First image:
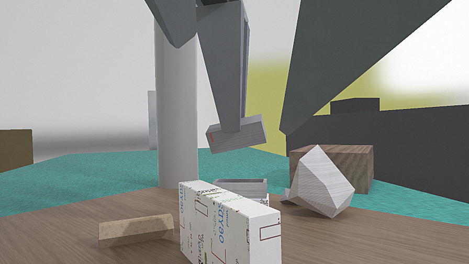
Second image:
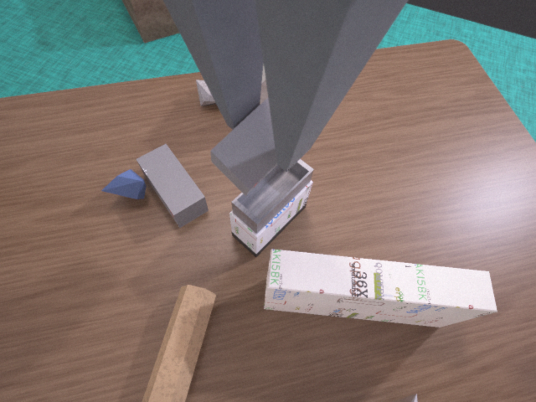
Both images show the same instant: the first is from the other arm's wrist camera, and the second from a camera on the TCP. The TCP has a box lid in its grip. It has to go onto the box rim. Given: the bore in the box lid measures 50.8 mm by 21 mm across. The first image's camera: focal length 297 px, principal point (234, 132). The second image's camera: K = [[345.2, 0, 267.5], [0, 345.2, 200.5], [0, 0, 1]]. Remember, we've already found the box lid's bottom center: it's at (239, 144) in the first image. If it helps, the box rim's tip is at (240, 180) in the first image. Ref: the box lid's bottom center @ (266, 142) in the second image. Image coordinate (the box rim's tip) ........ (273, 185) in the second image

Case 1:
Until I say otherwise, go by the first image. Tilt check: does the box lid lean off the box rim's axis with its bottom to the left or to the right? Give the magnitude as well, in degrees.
13° right
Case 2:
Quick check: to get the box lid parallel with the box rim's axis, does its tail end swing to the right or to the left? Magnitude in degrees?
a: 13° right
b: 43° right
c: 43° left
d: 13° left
a
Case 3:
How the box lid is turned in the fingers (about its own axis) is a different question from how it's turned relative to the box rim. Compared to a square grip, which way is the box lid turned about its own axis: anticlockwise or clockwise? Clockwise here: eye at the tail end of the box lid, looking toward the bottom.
clockwise
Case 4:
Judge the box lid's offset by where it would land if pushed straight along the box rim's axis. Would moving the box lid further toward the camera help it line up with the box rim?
Yes
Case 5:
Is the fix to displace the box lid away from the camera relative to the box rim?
No
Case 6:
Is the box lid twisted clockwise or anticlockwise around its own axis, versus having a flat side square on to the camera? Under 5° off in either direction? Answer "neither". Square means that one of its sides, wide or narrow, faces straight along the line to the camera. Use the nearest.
clockwise
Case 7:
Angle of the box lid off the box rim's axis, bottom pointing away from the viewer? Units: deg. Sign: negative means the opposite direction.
17
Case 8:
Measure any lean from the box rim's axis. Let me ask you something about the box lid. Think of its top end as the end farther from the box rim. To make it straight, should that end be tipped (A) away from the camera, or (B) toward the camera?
A
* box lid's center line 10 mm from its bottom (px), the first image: (237, 134)
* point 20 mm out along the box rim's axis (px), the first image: (239, 159)
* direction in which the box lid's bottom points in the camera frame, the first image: [0.26, 0.92, 0.31]
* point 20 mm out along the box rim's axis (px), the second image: (276, 166)
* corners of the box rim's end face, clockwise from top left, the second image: (231, 201), (288, 150), (313, 169), (257, 224)
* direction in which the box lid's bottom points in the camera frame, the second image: [-0.14, 0.11, 0.98]
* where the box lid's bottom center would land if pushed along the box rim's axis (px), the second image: (264, 178)
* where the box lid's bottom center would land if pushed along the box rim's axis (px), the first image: (240, 179)
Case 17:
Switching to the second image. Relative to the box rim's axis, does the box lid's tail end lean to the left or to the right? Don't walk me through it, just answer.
right
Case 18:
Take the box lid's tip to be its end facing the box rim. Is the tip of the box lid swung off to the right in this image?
No.
